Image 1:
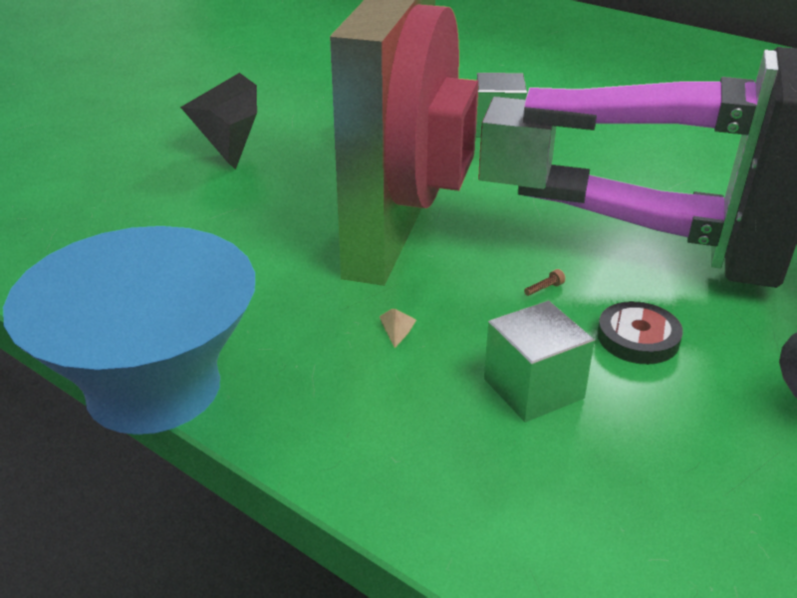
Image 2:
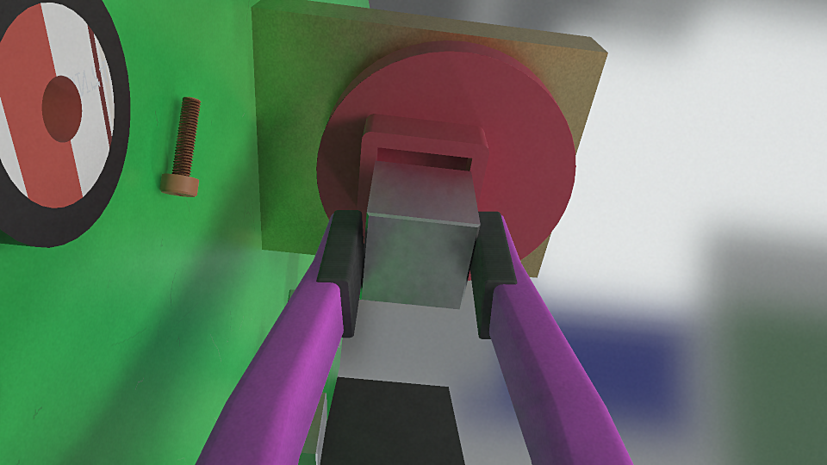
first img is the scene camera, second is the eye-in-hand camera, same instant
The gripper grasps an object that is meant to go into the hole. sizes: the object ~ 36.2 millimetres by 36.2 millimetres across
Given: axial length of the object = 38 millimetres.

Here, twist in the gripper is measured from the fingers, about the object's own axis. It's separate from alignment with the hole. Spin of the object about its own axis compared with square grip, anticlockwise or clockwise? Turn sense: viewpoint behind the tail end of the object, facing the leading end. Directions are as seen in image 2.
Clockwise

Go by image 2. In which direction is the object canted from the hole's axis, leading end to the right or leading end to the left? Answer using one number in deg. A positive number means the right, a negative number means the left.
0

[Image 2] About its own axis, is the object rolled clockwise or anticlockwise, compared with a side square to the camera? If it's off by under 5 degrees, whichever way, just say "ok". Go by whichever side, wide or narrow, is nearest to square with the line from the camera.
Clockwise
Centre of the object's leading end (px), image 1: (485, 138)
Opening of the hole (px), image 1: (468, 135)
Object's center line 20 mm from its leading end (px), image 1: (519, 142)
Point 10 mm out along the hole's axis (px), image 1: (485, 137)
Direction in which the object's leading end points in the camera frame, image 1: [-0.97, -0.15, 0.21]
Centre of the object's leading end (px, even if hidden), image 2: (417, 206)
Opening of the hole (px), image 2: (419, 194)
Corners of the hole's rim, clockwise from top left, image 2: (377, 147), (472, 158), (456, 236), (370, 227)
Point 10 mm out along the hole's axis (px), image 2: (419, 206)
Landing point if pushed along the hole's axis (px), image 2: (417, 194)
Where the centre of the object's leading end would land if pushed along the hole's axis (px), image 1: (468, 136)

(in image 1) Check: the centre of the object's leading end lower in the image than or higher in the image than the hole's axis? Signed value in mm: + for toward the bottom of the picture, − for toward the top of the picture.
0.6
